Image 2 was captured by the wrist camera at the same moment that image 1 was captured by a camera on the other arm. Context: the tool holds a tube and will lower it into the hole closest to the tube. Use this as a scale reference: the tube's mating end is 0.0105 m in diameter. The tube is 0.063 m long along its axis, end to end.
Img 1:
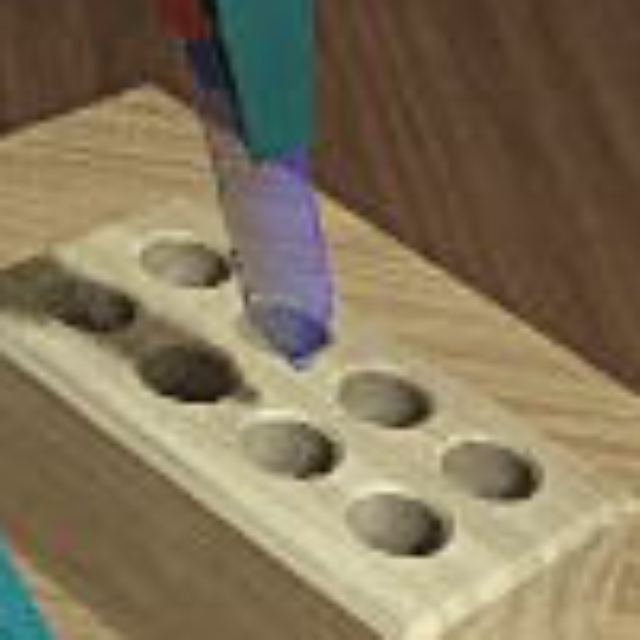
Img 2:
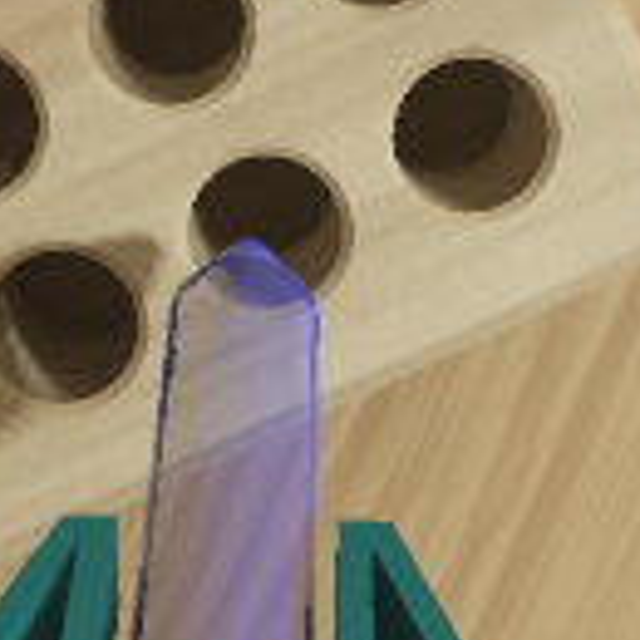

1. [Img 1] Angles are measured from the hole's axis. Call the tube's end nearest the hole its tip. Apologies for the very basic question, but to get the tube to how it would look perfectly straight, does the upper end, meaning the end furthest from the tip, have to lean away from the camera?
Yes
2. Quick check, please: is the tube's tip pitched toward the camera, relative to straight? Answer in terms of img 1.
No
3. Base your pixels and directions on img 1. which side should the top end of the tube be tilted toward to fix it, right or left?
right
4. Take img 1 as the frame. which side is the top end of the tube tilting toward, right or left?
left
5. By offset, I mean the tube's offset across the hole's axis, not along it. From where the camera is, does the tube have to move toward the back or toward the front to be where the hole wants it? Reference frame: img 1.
front
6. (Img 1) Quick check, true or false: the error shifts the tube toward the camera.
False
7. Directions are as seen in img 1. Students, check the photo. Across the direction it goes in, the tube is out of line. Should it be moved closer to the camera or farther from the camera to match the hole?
Closer
